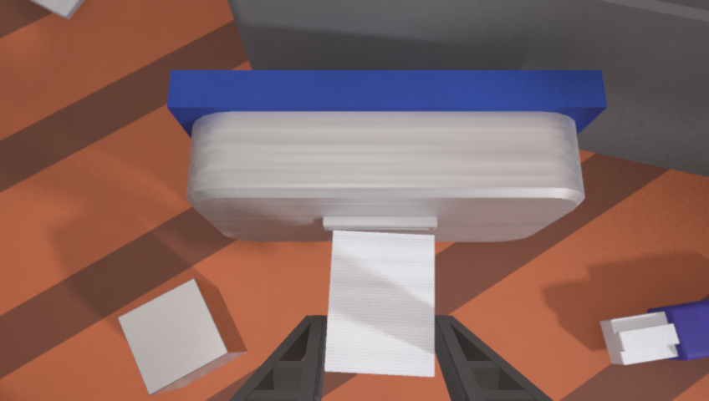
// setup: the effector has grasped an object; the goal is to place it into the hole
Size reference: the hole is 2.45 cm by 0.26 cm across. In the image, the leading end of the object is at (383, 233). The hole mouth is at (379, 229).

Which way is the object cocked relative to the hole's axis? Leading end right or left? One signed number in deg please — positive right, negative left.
3

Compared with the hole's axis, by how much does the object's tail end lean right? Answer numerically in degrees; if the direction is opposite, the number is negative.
-3
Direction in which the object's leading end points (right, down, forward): [0.05, -0.95, 0.30]

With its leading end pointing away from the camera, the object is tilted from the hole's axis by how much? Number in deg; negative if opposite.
2

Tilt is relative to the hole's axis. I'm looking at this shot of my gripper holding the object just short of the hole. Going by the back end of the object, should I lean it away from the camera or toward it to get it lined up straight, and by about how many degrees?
Away from the camera, 2°
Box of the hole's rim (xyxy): [327, 227, 431, 230]
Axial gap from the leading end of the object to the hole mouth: 0.8 mm
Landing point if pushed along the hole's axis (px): (383, 230)

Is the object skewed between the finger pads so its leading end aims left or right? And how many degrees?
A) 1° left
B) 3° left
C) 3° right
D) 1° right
C
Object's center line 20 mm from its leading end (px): (380, 318)
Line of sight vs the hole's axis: 77°
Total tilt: 3°
